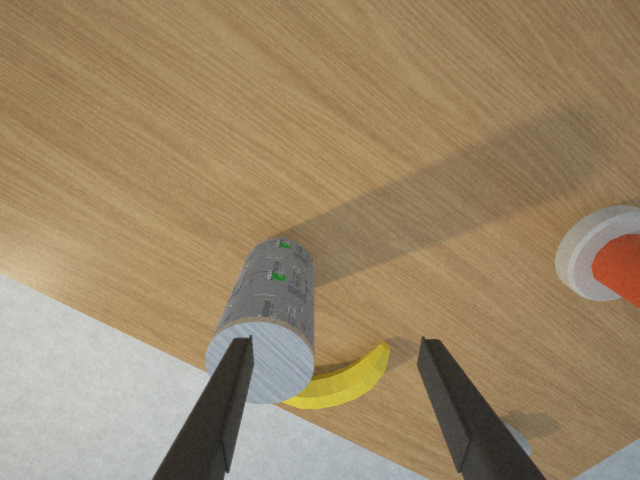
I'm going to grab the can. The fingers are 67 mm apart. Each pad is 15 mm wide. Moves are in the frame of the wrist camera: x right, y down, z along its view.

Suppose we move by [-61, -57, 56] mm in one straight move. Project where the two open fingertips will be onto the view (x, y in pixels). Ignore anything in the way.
[167, 217] and [283, 219]

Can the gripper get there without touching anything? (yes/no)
yes

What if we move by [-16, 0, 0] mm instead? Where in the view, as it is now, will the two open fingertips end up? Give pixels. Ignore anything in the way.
[212, 349] and [378, 350]

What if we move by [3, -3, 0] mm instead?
[259, 342] and [425, 343]

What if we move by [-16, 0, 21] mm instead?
[228, 334] and [370, 335]

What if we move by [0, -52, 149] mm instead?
[289, 231] and [366, 232]

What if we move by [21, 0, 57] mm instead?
[309, 315] and [425, 316]

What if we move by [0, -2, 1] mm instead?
[254, 343] and [417, 344]

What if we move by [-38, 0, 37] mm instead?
[195, 325] and [325, 326]
